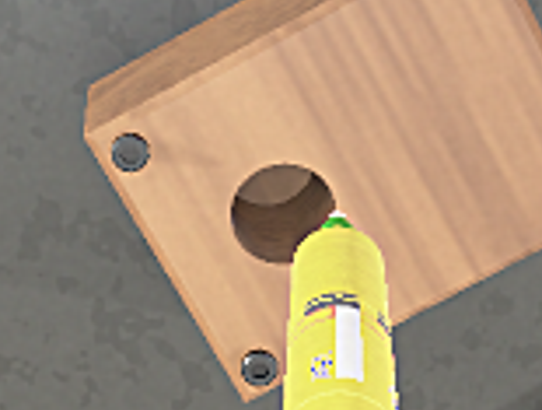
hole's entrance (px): (283, 214)
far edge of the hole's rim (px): (300, 261)
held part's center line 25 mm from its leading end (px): (338, 274)
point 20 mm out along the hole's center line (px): (296, 259)
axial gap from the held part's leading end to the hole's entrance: 11.4 mm
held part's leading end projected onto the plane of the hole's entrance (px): (327, 191)
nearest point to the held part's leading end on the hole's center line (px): (290, 238)

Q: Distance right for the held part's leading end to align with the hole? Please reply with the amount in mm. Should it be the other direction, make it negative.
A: -7.9

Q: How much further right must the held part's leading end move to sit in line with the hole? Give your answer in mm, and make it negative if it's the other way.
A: -7.9

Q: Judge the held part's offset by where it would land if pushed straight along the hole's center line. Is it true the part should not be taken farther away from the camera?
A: No

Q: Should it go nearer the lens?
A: No

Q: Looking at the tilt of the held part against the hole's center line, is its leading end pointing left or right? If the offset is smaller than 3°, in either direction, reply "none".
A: right

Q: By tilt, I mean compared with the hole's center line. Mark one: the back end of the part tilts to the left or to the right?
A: left

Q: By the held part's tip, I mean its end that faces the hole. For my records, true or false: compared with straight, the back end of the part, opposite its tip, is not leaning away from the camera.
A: True

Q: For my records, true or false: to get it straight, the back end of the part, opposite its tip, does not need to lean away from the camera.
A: False
